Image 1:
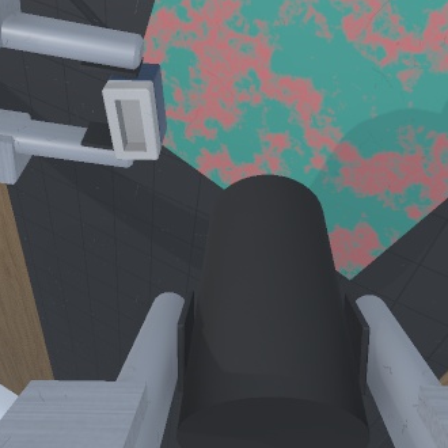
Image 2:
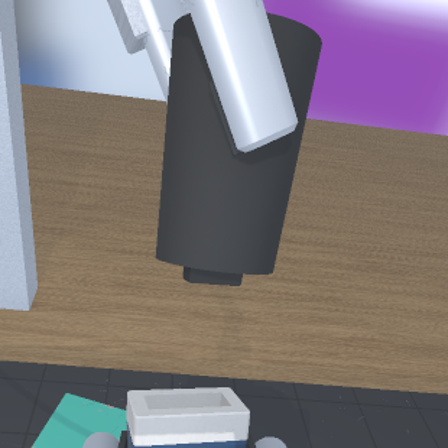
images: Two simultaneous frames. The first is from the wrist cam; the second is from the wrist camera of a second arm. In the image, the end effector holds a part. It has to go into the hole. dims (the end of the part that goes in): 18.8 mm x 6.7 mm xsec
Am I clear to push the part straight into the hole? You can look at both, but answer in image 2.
Not yet. Swing the part's tail end 4° to the left, pivoting on its tip. Roll it 6° clockwise, as seen from its tail end. Move the part 4.7 mm to the left and 50.9 mm nearer to the camera. Then push it straight in.
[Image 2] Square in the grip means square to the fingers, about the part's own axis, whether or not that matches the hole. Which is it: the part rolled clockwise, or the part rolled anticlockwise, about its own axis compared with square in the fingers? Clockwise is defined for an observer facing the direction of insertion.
Anticlockwise
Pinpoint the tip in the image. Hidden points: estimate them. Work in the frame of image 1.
(266, 208)
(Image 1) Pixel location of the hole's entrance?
(131, 126)
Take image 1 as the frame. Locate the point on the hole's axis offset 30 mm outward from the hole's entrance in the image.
(109, 176)
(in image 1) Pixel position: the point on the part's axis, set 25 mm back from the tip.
(268, 266)
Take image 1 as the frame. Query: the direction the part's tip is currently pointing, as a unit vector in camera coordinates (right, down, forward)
[0.02, -0.67, 0.75]
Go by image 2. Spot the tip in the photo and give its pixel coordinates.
(211, 282)
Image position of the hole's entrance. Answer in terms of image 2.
(186, 400)
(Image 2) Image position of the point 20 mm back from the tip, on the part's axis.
(220, 222)
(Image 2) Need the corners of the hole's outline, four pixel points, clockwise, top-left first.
(143, 395), (221, 392), (231, 406), (148, 409)
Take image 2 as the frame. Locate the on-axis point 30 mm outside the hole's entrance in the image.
(194, 279)
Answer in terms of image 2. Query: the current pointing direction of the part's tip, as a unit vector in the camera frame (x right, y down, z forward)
[-0.12, 0.96, 0.27]
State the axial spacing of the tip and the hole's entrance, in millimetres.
21.4
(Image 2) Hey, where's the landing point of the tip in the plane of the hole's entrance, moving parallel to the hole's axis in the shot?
(207, 343)
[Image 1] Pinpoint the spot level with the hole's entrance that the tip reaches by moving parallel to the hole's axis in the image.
(264, 172)
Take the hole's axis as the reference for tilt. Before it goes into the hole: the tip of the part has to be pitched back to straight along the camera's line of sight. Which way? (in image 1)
Away from the lens
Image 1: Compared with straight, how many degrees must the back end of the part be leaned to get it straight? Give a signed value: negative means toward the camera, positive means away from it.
-4°
